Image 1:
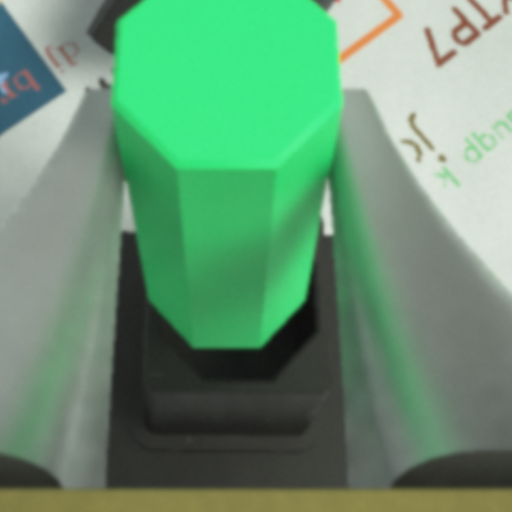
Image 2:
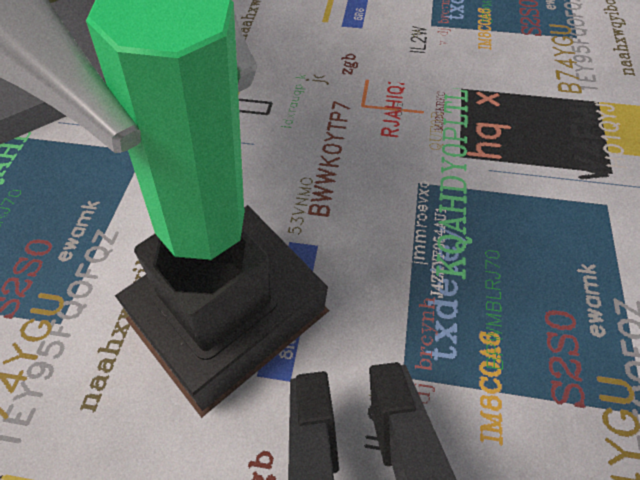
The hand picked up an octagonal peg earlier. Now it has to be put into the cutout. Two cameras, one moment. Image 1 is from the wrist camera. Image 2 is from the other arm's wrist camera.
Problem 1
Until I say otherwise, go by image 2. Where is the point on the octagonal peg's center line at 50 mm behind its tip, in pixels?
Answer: (168, 42)

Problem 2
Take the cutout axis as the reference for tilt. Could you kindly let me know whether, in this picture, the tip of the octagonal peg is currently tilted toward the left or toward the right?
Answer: The tip is tilted toward the left.

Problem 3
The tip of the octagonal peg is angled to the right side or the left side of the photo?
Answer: It is angled to the left side.

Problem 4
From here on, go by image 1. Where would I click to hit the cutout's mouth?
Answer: (237, 295)

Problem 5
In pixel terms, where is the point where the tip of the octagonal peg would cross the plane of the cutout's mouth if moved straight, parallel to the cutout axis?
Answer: (222, 296)

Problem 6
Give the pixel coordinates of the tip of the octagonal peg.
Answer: (226, 269)

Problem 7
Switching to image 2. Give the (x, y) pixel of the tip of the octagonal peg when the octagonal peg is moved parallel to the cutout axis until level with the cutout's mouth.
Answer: (207, 247)

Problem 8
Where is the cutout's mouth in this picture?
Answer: (201, 252)

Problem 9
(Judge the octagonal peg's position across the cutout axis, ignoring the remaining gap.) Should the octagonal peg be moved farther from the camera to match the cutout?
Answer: No

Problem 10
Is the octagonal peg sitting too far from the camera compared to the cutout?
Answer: Yes

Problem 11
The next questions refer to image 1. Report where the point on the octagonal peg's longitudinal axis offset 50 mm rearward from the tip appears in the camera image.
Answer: (226, 90)

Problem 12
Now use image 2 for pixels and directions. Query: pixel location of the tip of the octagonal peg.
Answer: (200, 223)

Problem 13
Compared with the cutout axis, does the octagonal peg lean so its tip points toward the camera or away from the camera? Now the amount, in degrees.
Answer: toward, 1 degree

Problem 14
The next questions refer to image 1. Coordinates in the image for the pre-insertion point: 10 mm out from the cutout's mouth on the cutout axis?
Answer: (242, 271)

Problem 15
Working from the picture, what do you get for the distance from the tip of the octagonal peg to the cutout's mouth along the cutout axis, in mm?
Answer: 11.7 mm

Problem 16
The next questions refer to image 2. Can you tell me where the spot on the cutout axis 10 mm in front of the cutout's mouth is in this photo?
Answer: (195, 232)

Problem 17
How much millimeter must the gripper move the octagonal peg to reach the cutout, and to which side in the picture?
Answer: 1.9 mm to the left
